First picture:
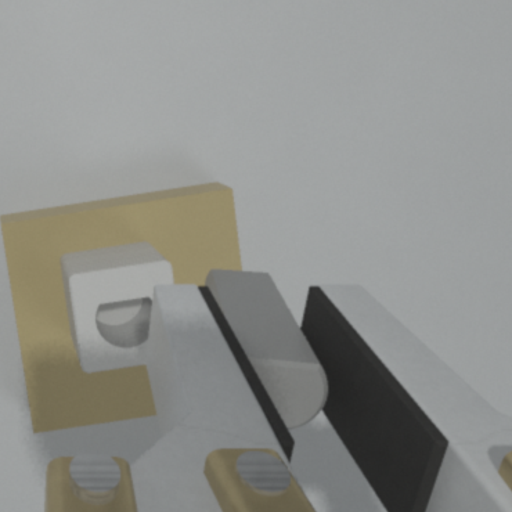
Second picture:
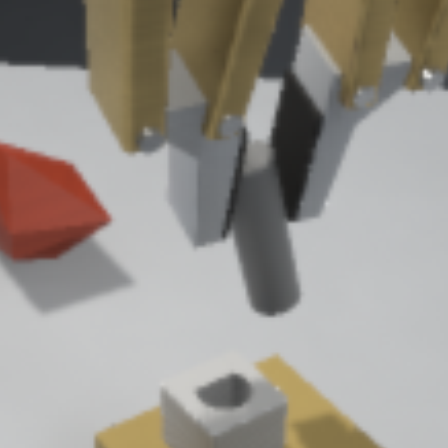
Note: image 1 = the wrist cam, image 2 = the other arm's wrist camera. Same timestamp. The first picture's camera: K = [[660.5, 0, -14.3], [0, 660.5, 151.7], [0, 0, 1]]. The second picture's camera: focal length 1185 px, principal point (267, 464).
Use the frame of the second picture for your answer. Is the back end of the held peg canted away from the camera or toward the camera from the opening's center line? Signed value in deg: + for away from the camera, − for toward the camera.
-8
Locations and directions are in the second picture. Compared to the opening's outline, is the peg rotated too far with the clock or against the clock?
with
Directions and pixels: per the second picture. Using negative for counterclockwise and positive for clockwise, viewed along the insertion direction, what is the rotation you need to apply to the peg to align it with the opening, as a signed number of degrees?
-9°
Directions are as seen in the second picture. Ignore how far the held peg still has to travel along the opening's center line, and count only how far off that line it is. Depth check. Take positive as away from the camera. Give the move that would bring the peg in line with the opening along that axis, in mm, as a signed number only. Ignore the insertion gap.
-17
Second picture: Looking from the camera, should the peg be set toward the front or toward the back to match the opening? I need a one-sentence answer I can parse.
It should be set toward the front.
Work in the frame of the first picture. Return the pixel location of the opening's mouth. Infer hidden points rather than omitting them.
(126, 318)
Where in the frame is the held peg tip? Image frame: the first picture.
(238, 287)
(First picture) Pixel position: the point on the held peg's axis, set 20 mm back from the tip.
(254, 329)
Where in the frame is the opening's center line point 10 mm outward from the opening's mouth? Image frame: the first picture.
(137, 337)
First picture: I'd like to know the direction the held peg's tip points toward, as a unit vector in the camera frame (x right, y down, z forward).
[0.25, -0.12, 0.96]
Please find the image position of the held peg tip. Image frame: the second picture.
(275, 298)
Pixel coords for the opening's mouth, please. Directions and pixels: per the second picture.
(224, 390)
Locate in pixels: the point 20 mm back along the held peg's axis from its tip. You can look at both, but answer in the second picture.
(259, 229)
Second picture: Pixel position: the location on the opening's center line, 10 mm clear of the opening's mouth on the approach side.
(225, 354)
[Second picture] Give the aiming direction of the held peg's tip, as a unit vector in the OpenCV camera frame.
[0.16, 0.61, 0.78]
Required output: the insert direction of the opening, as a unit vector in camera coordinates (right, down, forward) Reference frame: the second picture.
[-0.05, 0.71, 0.70]
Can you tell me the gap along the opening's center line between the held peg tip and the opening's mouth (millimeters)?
12
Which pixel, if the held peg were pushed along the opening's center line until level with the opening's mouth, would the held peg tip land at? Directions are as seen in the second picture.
(272, 342)
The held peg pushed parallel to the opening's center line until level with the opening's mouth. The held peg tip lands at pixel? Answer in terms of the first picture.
(214, 268)
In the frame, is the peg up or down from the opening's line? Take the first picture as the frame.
It's up from the line in the frame.
